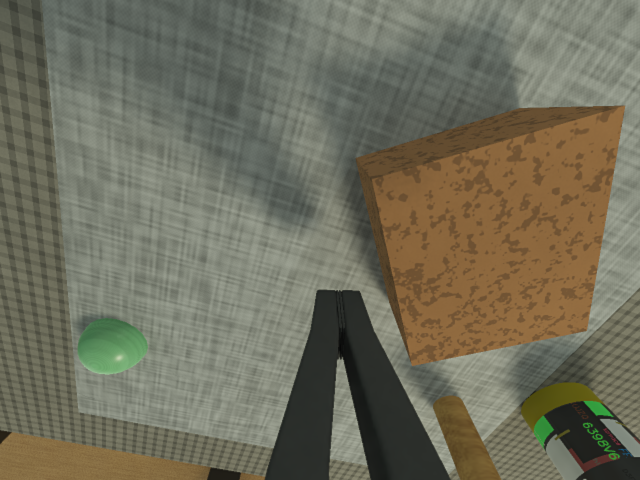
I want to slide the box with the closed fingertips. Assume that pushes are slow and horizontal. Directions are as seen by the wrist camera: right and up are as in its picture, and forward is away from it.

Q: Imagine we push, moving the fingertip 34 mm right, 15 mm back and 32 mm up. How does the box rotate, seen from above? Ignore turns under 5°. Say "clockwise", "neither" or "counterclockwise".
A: clockwise

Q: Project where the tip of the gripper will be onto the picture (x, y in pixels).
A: (424, 234)

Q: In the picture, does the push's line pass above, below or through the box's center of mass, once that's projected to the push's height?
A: Above it

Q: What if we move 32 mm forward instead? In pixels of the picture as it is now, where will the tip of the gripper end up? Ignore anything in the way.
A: (333, 291)
